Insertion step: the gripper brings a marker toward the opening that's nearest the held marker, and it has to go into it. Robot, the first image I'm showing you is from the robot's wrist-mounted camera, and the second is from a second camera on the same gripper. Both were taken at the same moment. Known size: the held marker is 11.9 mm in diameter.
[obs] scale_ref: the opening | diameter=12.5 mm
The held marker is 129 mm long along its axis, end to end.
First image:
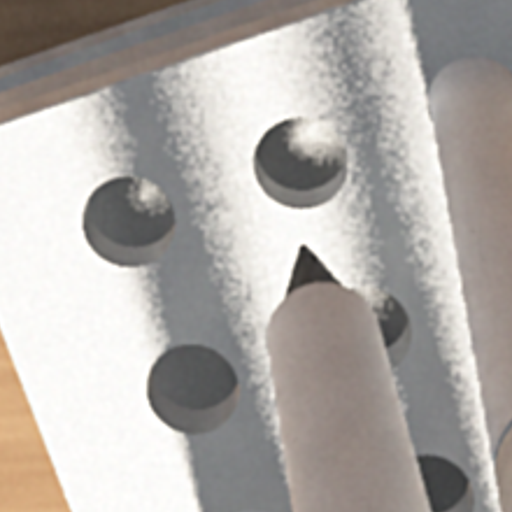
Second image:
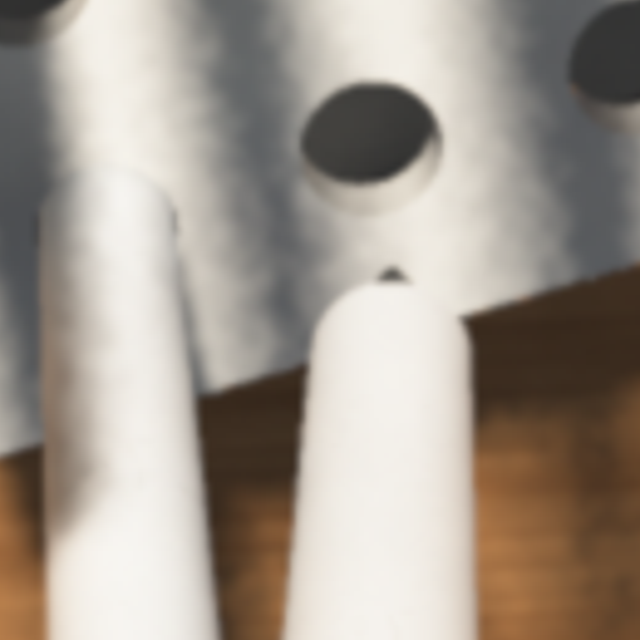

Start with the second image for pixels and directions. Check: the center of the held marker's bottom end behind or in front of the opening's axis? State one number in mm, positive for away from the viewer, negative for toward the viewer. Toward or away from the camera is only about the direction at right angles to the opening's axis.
-0.5
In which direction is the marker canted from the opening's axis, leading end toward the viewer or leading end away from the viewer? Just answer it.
Away
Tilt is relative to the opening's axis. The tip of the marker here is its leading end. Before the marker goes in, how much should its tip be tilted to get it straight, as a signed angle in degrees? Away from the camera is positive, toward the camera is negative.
-6.4°
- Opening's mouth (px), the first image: (300, 163)
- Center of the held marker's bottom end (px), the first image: (303, 248)
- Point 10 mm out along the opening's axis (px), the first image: (299, 191)
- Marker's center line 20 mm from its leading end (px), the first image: (323, 338)
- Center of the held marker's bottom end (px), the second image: (393, 273)
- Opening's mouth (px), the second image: (371, 149)
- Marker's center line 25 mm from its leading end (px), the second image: (389, 385)
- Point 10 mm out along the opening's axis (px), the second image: (382, 194)
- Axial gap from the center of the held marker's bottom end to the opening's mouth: 27.1 mm
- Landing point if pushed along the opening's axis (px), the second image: (363, 146)
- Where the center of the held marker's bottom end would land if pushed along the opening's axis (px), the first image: (306, 165)
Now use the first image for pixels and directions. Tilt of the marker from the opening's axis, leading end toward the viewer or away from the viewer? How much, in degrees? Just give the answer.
Toward, 4.4°
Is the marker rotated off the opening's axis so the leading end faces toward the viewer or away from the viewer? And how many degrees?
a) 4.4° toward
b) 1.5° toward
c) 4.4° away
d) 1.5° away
a
